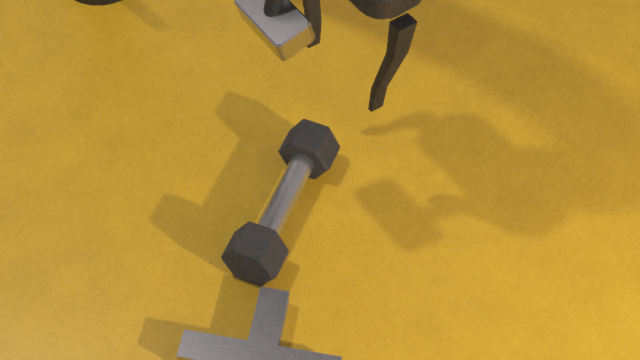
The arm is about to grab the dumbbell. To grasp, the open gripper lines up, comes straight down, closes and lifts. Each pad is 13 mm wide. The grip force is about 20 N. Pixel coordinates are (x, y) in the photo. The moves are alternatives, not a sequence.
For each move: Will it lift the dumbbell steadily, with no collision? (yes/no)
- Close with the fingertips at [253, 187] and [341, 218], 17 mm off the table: yes
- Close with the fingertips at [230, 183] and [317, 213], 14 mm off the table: yes
